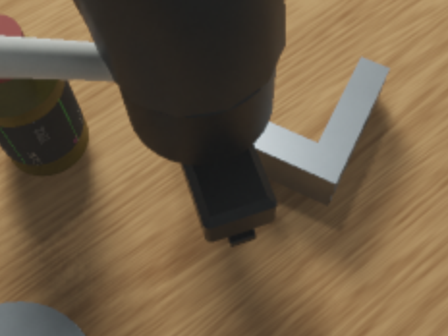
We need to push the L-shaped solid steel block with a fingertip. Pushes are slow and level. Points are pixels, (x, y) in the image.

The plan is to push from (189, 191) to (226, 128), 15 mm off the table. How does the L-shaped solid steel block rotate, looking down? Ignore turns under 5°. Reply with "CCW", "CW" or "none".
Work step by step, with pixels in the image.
In the image, it goes mostly up.
The center of mass is at (312, 137).
The push's line passes left of the center of mass.
Pushing up, left of the center of mass, turns it clockwise.
Answer: CW
